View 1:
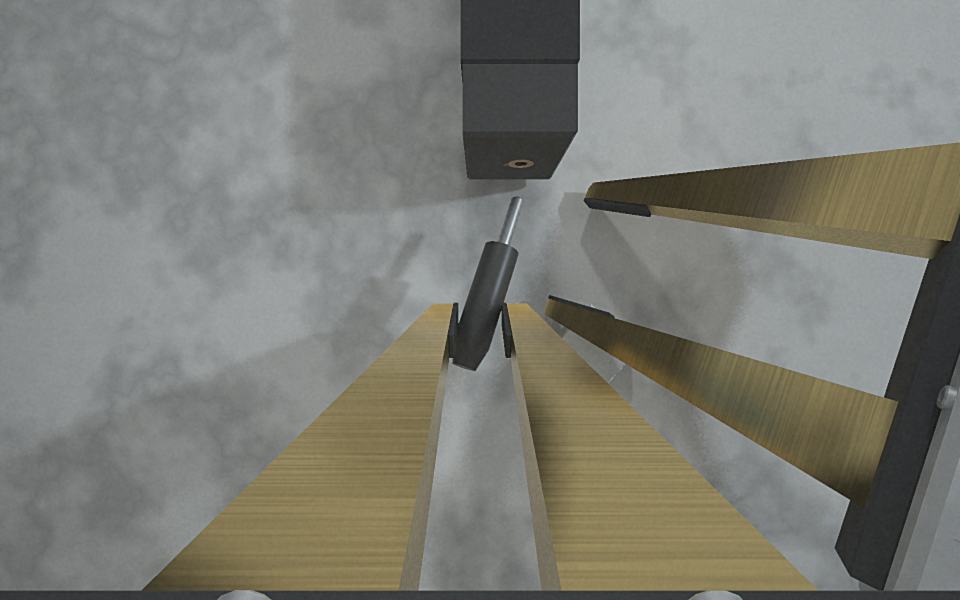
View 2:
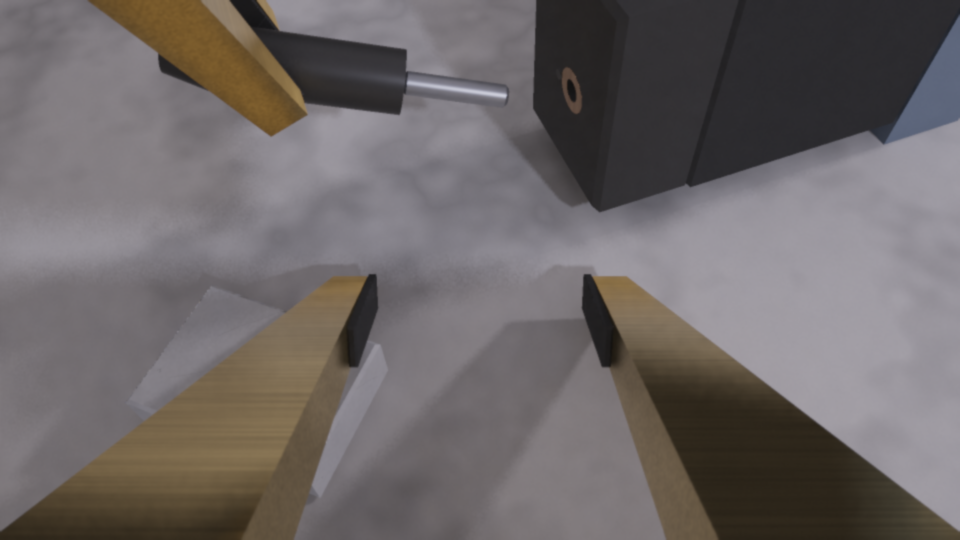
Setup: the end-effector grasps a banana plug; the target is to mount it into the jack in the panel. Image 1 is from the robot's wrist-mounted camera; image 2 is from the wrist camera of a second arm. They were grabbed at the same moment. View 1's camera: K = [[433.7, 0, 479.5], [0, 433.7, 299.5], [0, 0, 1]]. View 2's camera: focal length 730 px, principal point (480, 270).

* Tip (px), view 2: (507, 96)

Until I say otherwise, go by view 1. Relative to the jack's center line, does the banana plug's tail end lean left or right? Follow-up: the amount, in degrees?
Left, 16°
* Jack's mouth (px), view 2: (571, 90)
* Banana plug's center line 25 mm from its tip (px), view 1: (495, 270)
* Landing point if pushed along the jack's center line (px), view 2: (569, 78)
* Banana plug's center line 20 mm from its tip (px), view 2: (390, 80)

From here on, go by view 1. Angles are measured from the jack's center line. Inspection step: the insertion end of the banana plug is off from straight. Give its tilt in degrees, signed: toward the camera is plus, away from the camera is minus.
-16°

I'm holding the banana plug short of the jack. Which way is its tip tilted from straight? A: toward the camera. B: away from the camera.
B
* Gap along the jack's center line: 11.7 mm
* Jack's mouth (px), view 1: (520, 163)
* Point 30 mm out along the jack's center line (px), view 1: (520, 256)
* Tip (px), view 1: (518, 198)
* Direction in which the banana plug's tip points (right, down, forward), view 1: [0.30, -0.92, 0.24]
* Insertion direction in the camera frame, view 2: [0.94, -0.30, 0.17]

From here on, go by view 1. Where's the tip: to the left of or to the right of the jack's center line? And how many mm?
Left, 0.9 mm

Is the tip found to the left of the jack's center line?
Yes

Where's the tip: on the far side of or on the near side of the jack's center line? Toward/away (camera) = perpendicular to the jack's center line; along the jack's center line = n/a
Near side

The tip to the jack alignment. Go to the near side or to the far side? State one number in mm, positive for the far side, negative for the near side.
1.9
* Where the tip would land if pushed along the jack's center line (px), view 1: (518, 161)
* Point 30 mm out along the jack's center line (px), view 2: (409, 137)
